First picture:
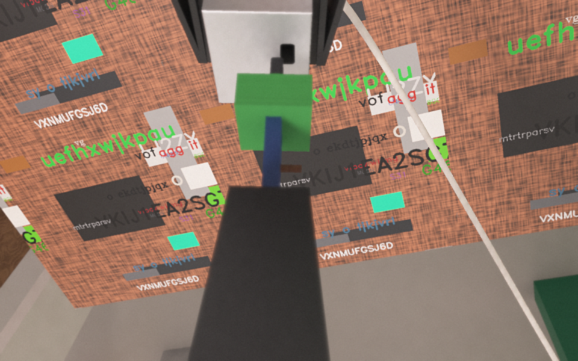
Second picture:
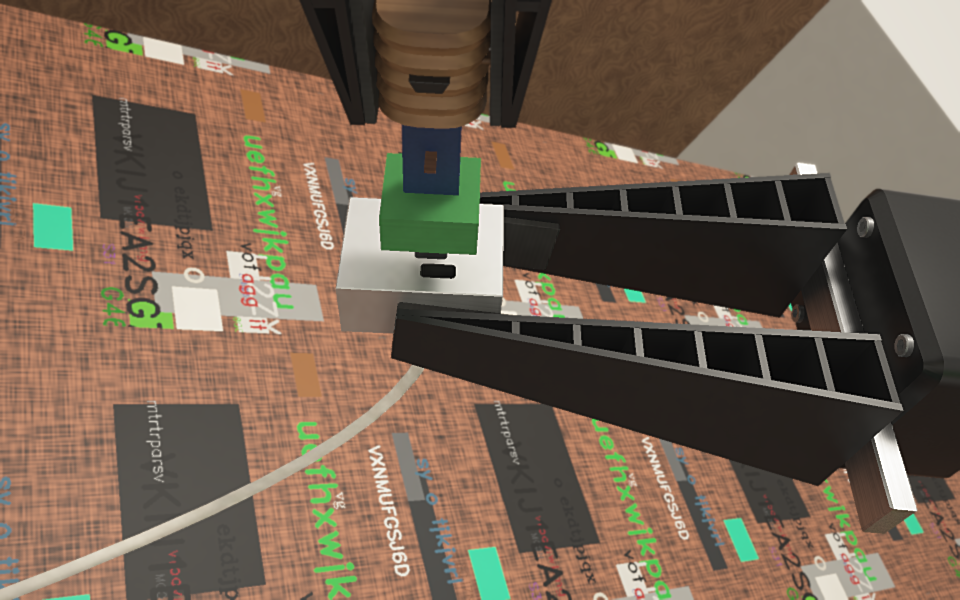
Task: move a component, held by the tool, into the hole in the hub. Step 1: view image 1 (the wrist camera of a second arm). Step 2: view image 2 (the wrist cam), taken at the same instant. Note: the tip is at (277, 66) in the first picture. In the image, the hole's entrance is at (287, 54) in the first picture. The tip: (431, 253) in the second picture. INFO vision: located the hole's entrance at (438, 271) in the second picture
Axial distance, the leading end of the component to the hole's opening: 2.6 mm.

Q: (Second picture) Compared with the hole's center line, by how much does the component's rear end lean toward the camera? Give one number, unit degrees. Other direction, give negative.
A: 0.0
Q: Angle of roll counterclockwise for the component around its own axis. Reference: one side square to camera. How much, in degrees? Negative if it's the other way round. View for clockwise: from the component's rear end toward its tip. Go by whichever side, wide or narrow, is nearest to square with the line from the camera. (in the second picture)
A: -2.9
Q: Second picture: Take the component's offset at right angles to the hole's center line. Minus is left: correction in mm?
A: 2 mm
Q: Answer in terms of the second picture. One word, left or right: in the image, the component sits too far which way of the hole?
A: left
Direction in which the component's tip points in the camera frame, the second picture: [-0.05, 0.60, 0.80]
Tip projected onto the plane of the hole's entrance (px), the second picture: (431, 261)
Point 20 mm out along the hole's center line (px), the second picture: (439, 207)
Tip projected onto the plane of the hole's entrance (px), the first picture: (277, 58)
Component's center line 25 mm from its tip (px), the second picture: (431, 169)
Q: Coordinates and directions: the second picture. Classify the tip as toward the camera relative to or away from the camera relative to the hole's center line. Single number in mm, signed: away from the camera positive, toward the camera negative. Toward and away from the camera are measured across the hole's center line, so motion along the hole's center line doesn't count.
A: 3
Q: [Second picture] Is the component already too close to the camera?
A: No
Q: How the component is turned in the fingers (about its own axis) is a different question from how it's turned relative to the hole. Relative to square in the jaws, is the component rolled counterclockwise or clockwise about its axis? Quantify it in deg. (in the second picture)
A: 0.0°
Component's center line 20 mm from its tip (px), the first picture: (274, 129)
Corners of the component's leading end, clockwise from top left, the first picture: (270, 56), (283, 56), (283, 75), (271, 75)
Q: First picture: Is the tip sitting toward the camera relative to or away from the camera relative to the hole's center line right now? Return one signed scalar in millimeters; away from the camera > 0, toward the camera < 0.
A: 2
